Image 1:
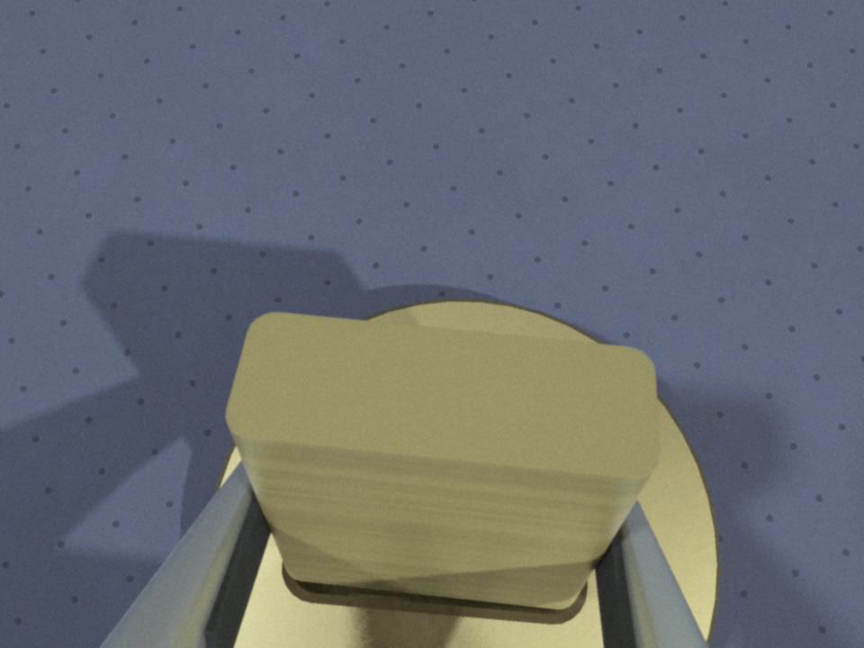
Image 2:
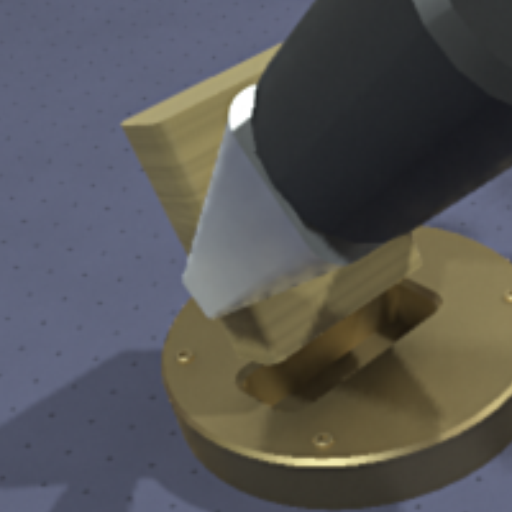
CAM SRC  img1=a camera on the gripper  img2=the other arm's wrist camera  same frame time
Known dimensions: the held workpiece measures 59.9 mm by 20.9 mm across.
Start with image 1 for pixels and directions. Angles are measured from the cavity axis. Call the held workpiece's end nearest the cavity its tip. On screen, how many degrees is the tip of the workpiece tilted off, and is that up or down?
18°, down
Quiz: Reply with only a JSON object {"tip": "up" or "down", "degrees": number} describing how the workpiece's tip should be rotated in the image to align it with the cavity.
{"tip": "up", "degrees": 18}
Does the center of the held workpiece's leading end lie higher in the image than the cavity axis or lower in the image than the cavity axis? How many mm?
0.3 mm higher
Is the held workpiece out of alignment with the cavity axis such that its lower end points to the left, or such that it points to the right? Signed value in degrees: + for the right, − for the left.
-2
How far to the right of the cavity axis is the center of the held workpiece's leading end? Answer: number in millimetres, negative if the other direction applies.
-0.6
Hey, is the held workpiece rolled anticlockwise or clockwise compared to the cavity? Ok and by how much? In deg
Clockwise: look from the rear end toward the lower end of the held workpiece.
1° clockwise
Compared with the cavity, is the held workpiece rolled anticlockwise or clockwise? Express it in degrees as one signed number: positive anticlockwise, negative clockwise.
-1
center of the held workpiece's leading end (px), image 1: [433, 544]
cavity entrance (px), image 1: [436, 546]
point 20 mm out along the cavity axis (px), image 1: [436, 545]
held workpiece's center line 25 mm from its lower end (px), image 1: [437, 499]
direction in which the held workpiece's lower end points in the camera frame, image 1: [-0.02, 0.55, 0.83]
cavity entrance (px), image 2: [342, 338]
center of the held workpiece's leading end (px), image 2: [332, 308]
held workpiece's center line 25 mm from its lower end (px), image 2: [297, 227]
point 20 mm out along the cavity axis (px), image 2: [329, 282]
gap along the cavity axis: 11.6 mm
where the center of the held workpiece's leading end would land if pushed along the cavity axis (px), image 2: [340, 339]
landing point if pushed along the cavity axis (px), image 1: [433, 545]
